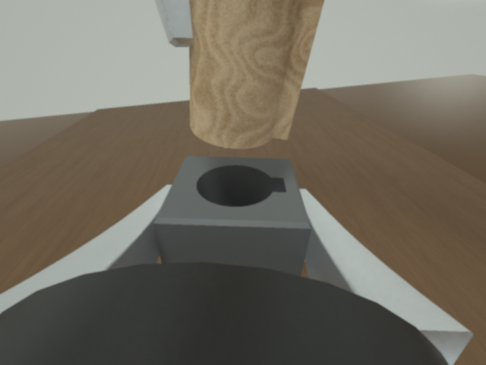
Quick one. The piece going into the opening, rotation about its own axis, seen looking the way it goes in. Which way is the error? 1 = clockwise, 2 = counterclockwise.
1
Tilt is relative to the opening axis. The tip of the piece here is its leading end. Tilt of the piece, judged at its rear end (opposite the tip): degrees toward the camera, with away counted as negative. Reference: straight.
8°
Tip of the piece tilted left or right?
Left
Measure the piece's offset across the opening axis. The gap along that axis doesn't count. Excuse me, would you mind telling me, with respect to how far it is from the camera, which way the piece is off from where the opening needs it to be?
Too near the camera
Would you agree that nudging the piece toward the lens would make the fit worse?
Yes
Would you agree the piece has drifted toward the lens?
Yes
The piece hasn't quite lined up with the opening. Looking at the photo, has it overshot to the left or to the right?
It has overshot to the left.
